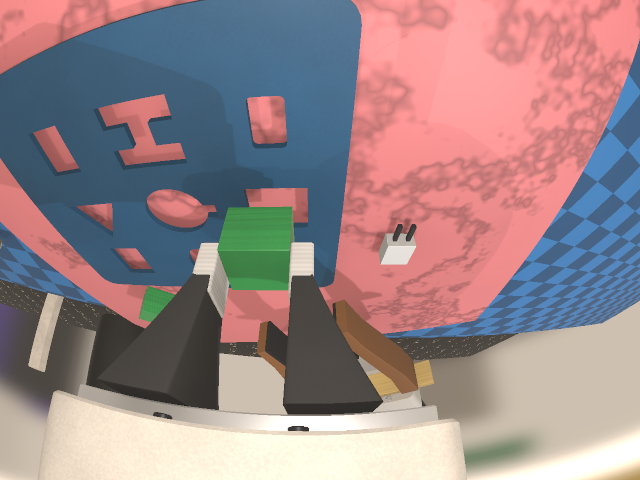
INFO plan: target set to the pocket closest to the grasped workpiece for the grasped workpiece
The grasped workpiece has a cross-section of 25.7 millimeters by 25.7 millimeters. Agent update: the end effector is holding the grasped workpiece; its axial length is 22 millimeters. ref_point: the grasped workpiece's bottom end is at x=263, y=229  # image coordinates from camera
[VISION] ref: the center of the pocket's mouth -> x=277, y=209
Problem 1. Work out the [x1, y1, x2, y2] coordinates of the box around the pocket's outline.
[243, 187, 308, 228]
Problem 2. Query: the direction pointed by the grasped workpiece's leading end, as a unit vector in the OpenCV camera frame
[-0.02, -0.74, 0.67]
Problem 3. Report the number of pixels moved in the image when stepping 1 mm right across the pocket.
2.2
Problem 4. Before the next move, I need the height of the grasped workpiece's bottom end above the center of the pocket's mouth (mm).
14 mm
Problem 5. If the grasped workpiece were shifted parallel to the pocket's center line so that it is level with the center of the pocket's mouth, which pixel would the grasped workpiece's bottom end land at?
x=266, y=205
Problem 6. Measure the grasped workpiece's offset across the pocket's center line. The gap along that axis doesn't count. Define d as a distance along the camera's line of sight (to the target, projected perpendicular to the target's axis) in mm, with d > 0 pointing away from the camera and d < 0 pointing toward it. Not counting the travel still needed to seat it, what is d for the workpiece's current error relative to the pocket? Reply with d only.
-2
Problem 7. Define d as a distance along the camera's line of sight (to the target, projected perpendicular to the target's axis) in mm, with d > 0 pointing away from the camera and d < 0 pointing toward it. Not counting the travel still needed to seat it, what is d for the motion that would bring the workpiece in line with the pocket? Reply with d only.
2
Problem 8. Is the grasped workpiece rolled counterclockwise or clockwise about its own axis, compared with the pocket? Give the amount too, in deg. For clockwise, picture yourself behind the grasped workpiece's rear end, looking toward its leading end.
0 degrees
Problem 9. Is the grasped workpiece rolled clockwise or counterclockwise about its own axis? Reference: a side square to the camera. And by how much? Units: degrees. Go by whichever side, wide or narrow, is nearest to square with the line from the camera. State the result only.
counterclockwise, 13 degrees
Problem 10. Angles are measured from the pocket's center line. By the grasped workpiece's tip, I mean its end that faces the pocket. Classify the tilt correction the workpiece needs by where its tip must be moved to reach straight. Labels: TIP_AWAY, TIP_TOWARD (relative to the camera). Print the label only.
TIP_TOWARD
